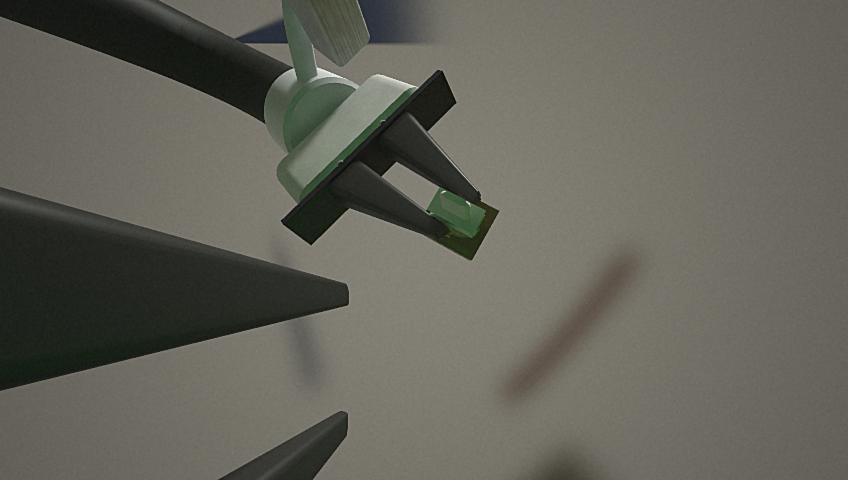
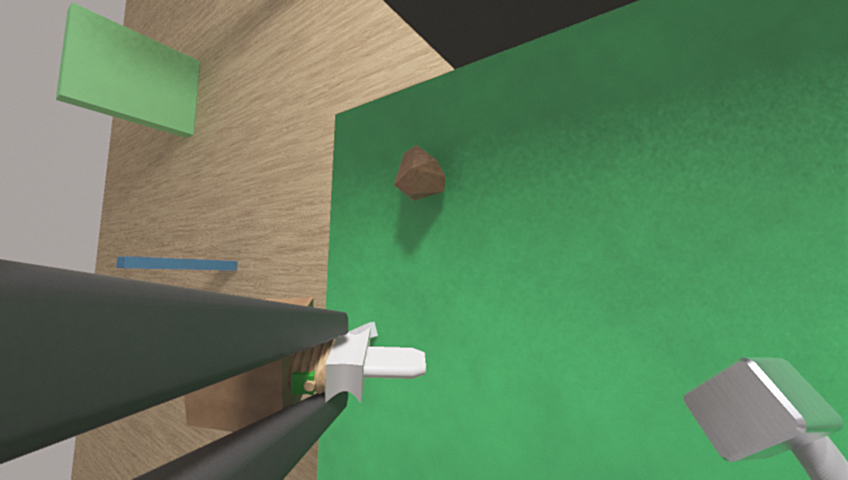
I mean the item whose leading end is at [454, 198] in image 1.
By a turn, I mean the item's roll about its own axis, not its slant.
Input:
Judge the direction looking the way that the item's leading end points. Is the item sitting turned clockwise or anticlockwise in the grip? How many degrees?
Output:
Clockwise, 14 deg
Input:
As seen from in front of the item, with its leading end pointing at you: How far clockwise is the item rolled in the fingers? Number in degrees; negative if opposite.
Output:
-14
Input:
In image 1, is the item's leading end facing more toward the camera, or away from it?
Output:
Toward
